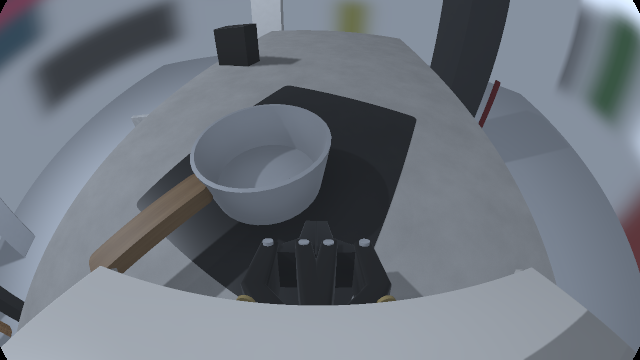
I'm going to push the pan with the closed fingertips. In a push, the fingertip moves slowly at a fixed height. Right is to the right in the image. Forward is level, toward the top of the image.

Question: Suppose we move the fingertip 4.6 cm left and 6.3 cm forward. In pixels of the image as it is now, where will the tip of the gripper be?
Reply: [257, 160]

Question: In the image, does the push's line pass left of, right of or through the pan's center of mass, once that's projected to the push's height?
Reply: Through it

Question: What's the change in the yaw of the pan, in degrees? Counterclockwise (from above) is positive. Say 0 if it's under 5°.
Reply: 0

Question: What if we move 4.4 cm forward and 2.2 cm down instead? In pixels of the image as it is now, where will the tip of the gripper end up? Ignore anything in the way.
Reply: [316, 200]
